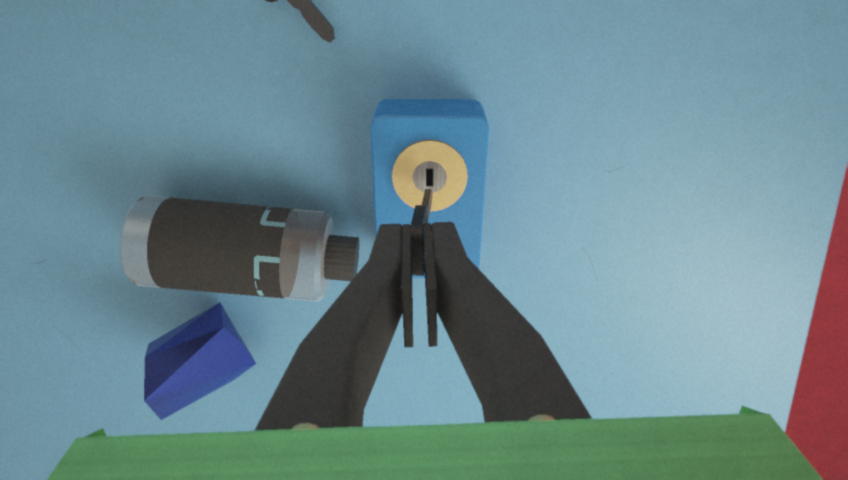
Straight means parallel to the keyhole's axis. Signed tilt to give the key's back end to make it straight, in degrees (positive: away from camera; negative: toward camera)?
-4°
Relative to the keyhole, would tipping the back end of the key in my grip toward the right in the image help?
Yes
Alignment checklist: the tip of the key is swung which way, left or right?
right
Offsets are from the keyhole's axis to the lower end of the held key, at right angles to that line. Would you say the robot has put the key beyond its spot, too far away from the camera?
Yes
